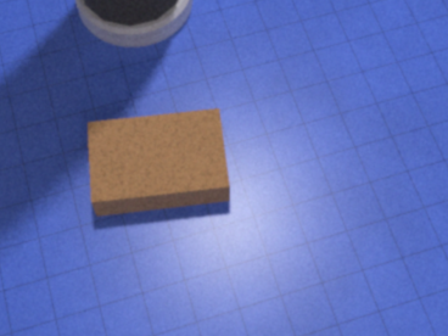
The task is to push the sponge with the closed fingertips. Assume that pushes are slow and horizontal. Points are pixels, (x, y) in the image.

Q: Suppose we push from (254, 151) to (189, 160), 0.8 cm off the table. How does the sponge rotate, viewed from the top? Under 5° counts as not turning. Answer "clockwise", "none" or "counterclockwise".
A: none
